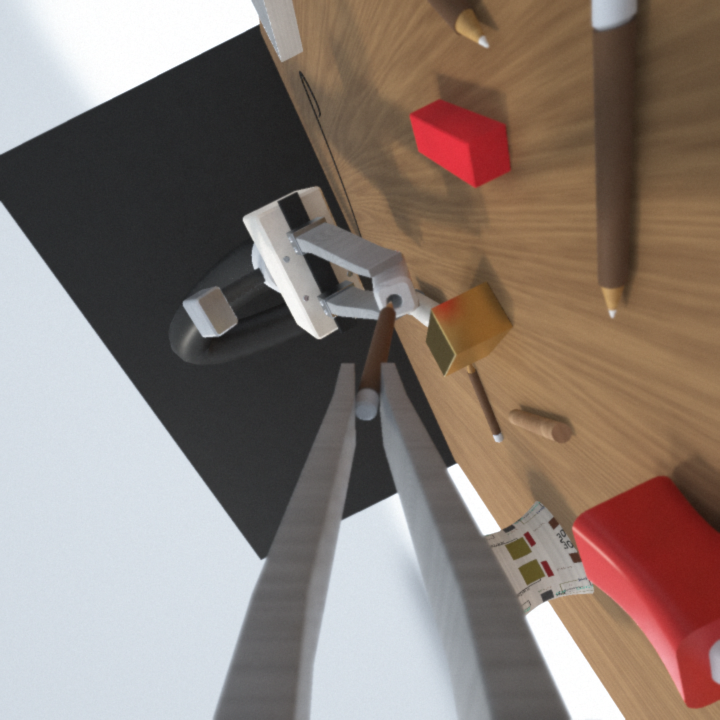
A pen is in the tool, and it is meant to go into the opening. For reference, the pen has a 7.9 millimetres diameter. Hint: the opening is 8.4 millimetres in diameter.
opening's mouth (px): [394, 301]
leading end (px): [390, 302]
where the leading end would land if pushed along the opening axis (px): [389, 295]
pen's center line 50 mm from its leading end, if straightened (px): [400, 354]

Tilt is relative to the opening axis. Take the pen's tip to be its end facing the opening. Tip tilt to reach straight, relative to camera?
3° toward the camera.

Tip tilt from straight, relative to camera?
3° away from the camera.

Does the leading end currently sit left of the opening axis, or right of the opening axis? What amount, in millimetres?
left, 1.8 mm

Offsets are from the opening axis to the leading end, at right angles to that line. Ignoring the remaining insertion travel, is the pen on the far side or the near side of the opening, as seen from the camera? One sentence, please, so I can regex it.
It is on the near side.

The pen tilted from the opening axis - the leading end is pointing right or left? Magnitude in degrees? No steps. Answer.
right, 9°
